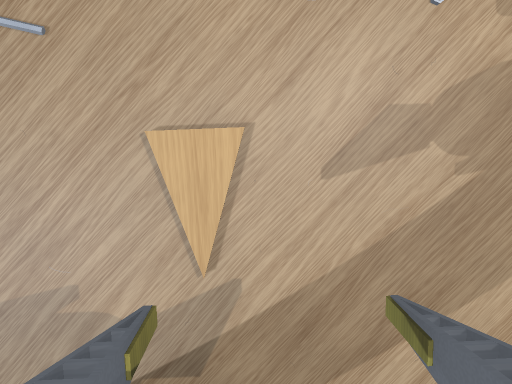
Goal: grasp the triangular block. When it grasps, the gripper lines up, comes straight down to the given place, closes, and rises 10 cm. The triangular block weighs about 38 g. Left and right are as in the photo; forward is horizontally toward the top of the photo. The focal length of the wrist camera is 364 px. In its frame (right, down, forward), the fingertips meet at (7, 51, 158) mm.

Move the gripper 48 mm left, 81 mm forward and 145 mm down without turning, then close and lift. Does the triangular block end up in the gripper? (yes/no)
yes
